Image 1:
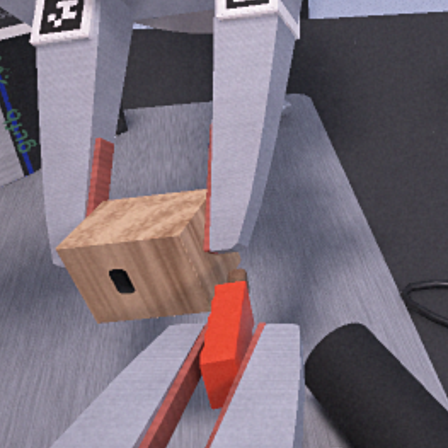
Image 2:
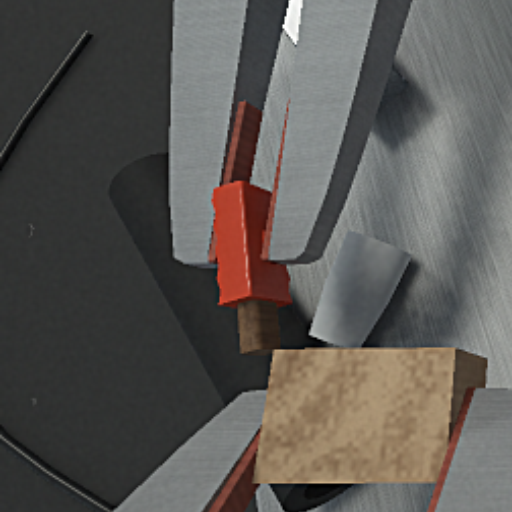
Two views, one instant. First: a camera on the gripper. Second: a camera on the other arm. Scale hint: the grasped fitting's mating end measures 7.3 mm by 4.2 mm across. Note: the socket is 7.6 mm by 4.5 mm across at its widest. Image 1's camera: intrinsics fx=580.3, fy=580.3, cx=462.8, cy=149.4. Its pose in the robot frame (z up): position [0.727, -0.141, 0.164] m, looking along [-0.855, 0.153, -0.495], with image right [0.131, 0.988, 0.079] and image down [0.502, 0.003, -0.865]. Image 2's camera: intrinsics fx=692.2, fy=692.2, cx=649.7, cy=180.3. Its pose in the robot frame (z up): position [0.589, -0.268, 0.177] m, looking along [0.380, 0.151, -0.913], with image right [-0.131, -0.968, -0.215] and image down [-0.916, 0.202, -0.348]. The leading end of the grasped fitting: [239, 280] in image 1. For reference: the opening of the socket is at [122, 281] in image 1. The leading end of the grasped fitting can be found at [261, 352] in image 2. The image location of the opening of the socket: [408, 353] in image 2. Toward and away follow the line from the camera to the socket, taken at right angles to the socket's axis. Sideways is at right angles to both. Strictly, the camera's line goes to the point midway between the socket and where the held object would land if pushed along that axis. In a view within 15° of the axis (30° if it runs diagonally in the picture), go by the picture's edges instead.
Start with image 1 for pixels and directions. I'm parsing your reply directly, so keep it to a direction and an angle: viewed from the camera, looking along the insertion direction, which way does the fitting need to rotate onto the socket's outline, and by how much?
counterclockwise 7°
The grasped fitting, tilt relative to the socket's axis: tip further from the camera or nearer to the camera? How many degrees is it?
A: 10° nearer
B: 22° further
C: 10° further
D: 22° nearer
C
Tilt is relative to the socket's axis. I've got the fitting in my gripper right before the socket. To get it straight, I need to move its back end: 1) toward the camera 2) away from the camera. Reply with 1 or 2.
2
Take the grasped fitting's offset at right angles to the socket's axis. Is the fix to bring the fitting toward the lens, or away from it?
Away from the lens, 18 mm.
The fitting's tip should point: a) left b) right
b
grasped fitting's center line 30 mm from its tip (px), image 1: [223, 376]
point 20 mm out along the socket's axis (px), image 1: [71, 345]
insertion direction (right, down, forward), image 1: [0.00, -0.46, 0.89]
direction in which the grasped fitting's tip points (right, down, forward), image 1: [-0.24, -0.41, 0.88]
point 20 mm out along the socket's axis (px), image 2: [419, 245]
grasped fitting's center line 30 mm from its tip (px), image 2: [248, 202]
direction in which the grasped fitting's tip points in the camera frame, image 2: [0.25, 0.92, -0.30]
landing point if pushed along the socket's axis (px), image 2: [260, 356]
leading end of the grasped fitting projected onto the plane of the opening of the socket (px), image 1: [240, 278]
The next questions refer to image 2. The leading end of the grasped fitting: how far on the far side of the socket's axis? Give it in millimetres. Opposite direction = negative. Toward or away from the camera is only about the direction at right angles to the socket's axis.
14
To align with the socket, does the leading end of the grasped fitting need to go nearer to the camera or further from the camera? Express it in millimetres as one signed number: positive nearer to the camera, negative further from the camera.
14
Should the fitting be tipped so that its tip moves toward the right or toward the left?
Its tip should move toward the left.
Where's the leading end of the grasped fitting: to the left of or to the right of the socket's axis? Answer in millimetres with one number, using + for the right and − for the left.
-25
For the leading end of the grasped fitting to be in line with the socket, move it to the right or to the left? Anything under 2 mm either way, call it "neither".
right
